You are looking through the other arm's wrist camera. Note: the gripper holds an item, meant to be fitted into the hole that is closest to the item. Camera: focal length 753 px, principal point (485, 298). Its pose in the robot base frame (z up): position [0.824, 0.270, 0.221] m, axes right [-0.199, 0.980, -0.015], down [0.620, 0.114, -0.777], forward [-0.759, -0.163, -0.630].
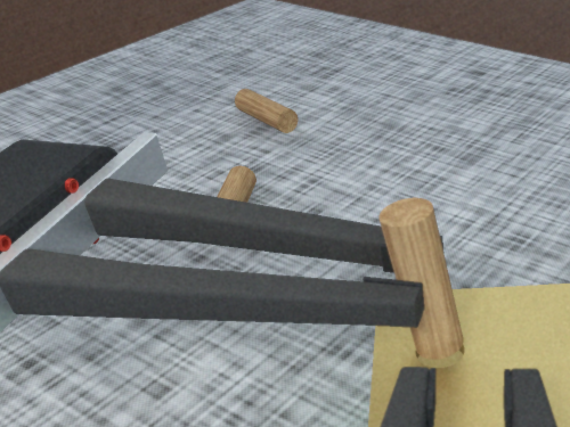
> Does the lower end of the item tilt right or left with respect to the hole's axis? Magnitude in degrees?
Right, 8°
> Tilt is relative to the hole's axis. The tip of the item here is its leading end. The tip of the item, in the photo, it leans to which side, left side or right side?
right
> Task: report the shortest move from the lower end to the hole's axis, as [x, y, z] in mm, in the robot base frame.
[0.1, 0.0, 0.0]
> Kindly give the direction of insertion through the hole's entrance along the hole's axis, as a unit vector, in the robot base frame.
[0.00, 0.00, -1.00]
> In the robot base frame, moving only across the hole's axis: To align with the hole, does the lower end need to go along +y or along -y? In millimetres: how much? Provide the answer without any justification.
0 mm
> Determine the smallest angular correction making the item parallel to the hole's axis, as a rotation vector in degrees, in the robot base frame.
[-8, 0, 0]
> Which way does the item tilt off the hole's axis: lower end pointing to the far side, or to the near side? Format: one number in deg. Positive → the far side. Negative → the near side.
-3
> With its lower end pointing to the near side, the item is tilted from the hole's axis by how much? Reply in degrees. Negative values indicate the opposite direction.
3
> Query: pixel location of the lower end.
(439, 343)
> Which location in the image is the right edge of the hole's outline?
(464, 348)
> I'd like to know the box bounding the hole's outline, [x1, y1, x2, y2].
[415, 334, 464, 367]
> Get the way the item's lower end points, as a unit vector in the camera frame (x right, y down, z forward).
[0.16, 0.79, 0.59]
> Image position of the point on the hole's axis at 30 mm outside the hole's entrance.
(434, 276)
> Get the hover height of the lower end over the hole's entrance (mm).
3 mm
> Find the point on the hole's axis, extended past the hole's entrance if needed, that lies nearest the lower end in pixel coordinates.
(439, 343)
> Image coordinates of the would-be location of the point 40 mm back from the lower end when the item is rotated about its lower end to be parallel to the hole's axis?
(432, 239)
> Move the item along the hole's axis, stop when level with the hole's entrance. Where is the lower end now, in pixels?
(440, 350)
